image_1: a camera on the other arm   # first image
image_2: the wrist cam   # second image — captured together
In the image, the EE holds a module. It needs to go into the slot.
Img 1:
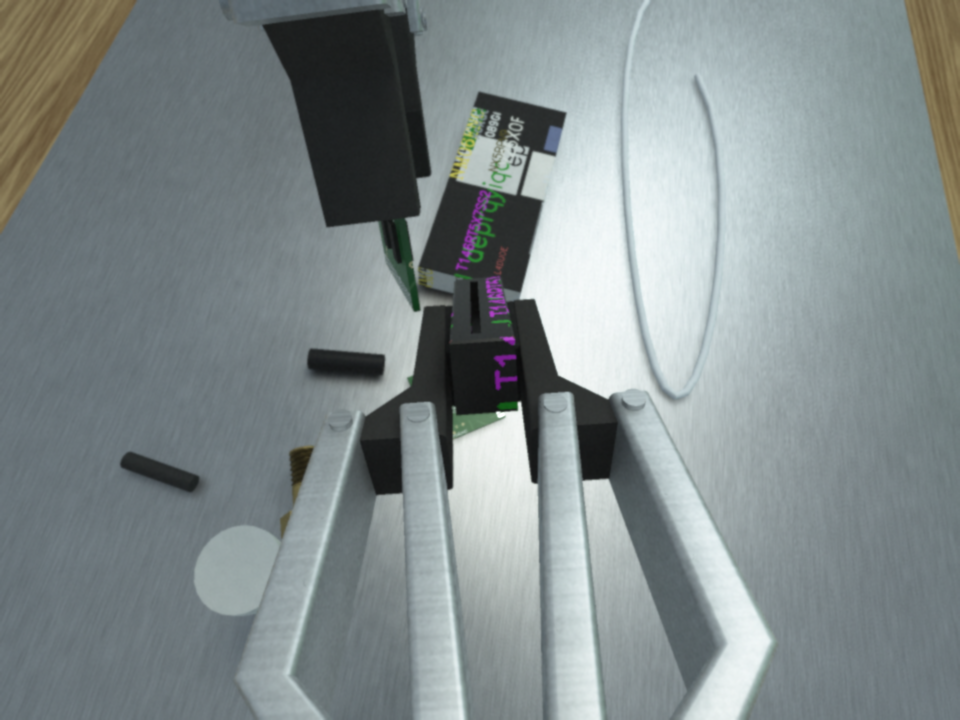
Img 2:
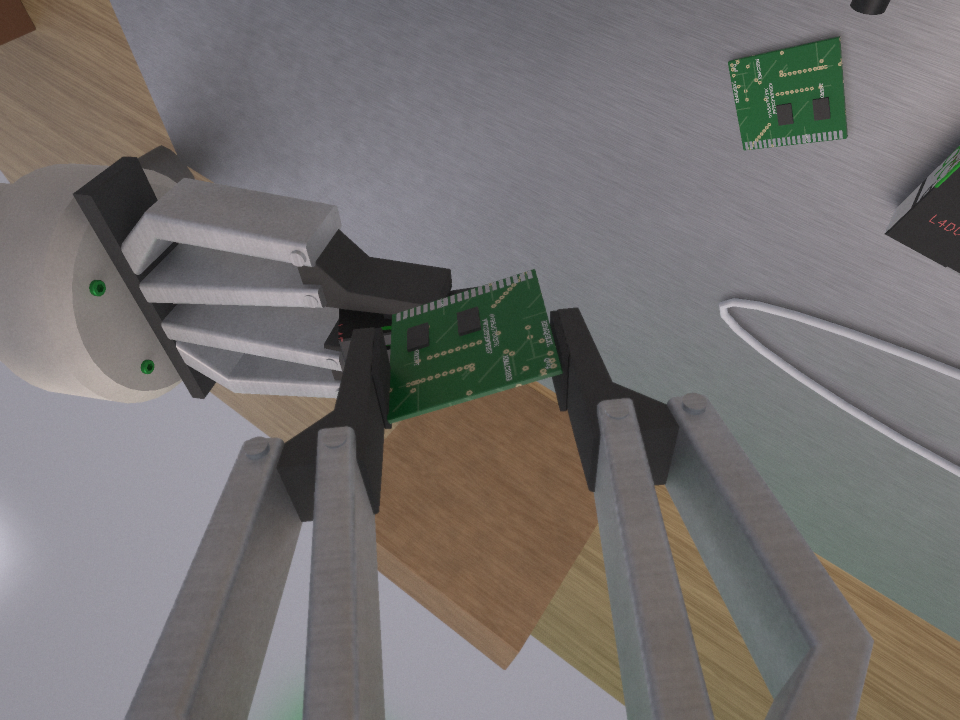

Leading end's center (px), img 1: [401, 285]
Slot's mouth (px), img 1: [474, 303]
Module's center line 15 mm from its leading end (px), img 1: [390, 225]
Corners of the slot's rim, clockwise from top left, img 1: [469, 281], [477, 281], [481, 333], [470, 333]
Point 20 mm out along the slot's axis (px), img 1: [468, 216]
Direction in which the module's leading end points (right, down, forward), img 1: [0.11, 0.89, 0.43]
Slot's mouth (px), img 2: [426, 341]
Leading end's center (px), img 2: [463, 293]
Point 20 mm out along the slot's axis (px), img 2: [433, 390]
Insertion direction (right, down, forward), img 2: [-0.15, -0.69, 0.71]
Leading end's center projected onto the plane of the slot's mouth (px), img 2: [461, 288]
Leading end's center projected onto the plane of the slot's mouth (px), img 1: [402, 295]

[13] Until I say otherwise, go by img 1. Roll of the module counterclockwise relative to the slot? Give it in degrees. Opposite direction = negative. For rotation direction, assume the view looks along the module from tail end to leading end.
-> 14.9

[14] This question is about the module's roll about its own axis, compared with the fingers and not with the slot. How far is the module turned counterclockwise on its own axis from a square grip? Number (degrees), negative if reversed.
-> 14.9

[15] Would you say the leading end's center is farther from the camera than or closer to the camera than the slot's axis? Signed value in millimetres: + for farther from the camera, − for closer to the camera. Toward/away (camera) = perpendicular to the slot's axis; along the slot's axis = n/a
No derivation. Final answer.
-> 13

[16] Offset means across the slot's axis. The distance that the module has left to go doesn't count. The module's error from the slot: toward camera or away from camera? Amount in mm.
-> Away from camera, 13 mm.

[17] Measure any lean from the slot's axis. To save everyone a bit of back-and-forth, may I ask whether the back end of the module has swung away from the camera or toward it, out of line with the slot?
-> Toward

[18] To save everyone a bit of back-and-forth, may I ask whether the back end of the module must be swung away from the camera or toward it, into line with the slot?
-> Away

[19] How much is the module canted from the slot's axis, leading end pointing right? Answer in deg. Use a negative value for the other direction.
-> 3.1

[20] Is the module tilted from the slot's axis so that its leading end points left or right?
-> Right

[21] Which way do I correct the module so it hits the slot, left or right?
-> right

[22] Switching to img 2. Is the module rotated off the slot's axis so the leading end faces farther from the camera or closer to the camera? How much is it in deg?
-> Farther, 2.9°

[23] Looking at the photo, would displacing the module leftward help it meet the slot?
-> Yes

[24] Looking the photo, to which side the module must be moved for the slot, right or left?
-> Left
